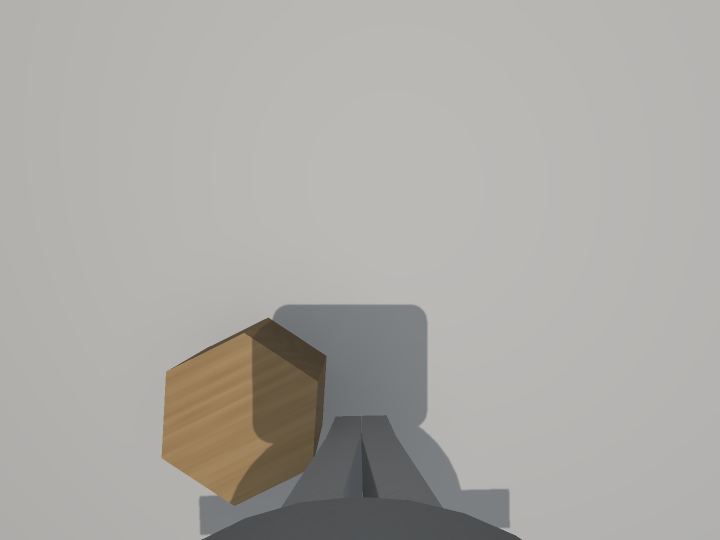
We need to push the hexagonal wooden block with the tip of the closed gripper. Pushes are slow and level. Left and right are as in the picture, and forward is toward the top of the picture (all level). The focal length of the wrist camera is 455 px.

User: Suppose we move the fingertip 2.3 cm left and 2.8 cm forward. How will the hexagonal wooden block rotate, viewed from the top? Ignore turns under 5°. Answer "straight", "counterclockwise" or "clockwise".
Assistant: counterclockwise

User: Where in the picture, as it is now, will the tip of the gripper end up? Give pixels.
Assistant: (299, 371)

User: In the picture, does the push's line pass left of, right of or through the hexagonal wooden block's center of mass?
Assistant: Right of it

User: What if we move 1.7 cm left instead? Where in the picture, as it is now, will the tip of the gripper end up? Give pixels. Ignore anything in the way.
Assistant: (314, 447)

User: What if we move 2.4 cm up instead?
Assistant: (361, 480)

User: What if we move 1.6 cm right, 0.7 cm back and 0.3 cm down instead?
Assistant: (405, 463)

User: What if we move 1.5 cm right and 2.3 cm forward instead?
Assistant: (403, 384)

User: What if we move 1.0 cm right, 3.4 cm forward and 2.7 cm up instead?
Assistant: (395, 374)

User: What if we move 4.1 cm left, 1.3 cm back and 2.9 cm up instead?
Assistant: (226, 528)

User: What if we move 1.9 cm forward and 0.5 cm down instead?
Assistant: (361, 391)
